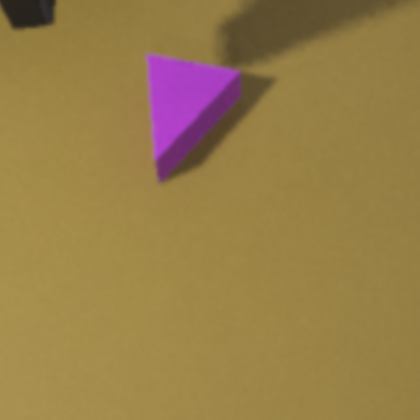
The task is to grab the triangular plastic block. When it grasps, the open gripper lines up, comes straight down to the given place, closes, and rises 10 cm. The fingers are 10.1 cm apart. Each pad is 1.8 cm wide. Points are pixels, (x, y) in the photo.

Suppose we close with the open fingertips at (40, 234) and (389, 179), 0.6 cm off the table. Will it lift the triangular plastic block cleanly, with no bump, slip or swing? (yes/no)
no
